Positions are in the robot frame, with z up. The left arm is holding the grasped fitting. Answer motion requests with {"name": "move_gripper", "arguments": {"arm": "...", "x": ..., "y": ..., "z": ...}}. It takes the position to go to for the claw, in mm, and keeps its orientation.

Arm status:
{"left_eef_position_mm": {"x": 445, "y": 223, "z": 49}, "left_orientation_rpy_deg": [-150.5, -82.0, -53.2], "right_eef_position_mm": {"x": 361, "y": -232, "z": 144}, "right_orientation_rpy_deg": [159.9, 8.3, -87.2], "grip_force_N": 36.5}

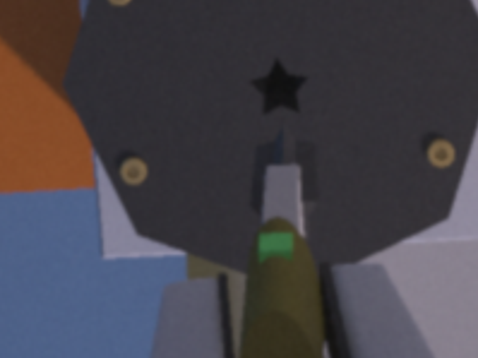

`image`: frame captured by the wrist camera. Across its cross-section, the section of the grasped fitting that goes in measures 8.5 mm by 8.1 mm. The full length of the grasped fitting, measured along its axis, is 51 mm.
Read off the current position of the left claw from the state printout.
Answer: {"x": 445, "y": 223, "z": 49}
